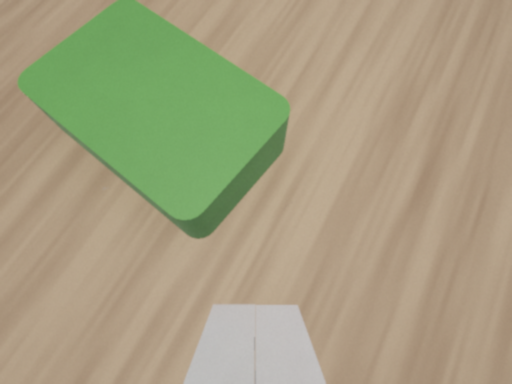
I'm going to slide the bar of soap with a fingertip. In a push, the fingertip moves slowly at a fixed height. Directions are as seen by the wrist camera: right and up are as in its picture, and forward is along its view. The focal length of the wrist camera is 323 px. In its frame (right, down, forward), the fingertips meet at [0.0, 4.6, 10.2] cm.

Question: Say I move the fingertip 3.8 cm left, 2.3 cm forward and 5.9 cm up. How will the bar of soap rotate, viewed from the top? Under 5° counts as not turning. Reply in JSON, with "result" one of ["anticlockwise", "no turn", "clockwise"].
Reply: {"result": "clockwise"}
